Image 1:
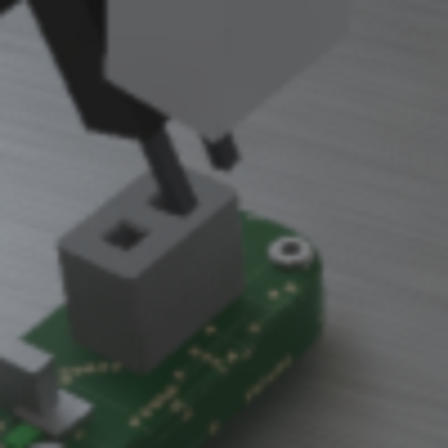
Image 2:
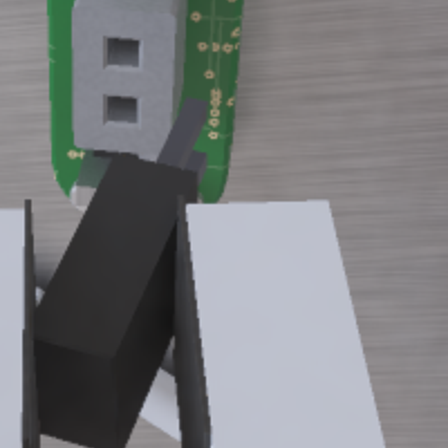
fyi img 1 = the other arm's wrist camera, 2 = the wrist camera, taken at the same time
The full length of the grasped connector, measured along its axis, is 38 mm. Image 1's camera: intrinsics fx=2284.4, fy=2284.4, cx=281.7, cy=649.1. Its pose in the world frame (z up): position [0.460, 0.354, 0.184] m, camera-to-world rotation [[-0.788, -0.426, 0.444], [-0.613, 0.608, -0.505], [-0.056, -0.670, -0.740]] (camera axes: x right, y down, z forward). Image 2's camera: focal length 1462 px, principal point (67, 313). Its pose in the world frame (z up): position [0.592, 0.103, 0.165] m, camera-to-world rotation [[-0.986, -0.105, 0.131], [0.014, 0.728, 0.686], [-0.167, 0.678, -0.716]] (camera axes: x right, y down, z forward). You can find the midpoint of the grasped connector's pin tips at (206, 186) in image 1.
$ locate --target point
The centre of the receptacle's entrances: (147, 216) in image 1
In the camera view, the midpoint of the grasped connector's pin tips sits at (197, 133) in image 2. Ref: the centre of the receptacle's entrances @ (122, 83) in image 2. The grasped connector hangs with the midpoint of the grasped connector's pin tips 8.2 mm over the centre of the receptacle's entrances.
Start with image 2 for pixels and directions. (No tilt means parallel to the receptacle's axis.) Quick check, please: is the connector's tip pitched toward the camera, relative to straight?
Yes
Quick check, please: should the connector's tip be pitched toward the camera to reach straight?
No
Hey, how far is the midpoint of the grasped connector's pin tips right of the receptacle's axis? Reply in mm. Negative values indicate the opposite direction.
9.5
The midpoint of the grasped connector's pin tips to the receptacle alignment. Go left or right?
left
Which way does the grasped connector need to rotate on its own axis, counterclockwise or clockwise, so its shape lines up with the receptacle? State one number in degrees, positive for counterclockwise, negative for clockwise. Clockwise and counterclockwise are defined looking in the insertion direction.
-1
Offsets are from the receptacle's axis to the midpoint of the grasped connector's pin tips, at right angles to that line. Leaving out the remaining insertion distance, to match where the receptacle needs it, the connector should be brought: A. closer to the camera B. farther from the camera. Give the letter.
B
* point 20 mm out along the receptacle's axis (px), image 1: (129, 67)
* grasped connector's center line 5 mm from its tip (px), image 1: (190, 150)
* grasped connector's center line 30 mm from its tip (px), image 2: (103, 334)
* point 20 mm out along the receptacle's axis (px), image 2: (96, 189)
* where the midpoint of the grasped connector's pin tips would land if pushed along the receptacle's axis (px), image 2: (204, 91)
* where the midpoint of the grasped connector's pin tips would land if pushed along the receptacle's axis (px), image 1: (211, 246)
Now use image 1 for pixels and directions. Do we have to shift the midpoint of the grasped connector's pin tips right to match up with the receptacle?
no
